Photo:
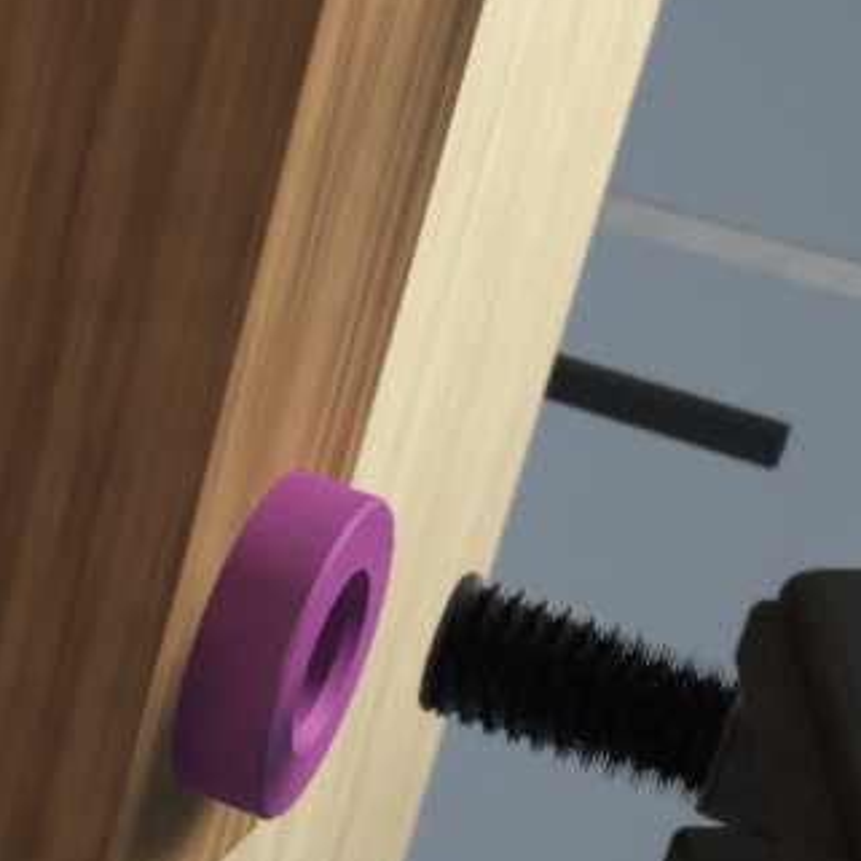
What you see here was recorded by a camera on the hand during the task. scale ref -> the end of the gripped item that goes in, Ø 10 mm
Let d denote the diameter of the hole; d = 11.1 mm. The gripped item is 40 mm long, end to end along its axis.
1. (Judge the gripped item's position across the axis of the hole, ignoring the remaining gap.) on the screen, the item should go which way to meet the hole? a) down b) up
a
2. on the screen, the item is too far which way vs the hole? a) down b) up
b
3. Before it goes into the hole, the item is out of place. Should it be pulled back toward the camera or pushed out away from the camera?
Pushed out
